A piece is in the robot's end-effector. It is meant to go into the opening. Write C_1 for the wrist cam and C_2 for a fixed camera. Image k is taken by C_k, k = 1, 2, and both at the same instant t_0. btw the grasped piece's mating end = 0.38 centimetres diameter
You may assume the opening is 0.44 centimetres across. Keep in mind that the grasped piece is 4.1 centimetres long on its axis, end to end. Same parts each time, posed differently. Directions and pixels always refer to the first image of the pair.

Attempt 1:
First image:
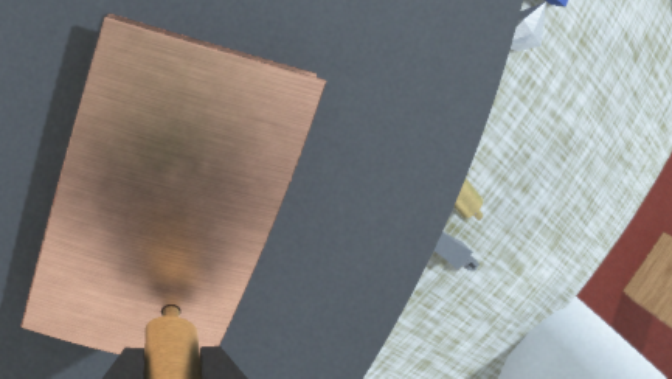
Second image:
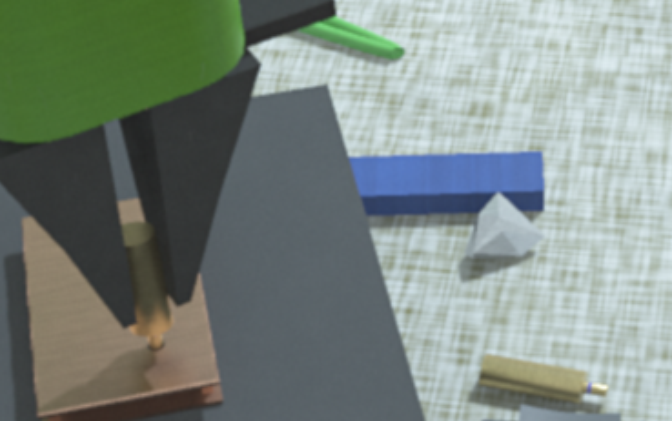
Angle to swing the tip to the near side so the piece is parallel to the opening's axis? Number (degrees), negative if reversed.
0
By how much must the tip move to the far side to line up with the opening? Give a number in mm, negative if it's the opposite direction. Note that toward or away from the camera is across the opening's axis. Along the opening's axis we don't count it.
0.0
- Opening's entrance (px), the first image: (170, 311)
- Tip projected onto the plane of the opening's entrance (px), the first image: (170, 311)

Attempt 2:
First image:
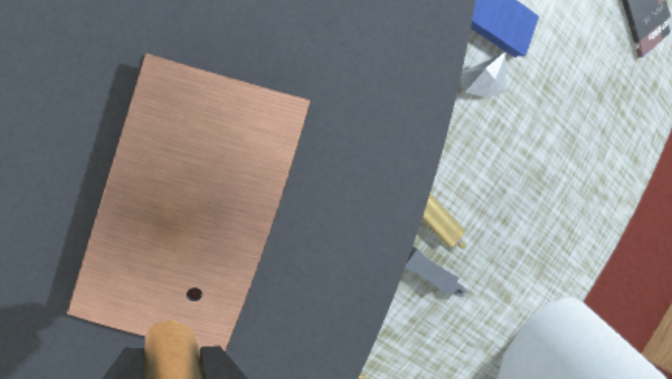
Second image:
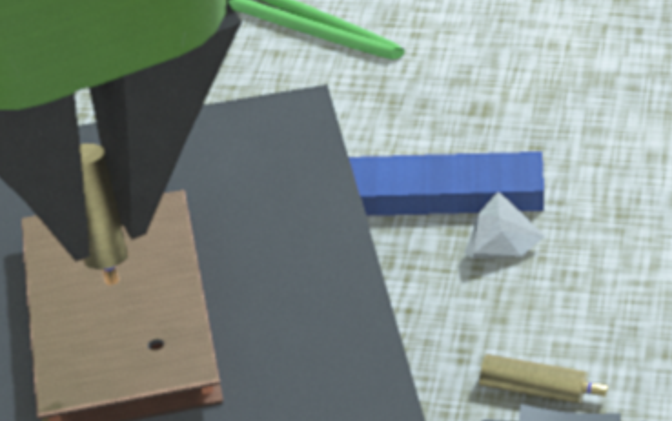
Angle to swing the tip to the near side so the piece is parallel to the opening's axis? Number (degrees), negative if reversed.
5
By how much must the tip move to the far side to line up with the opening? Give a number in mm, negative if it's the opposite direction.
3.5
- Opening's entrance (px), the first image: (194, 294)
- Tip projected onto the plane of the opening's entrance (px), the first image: (169, 286)
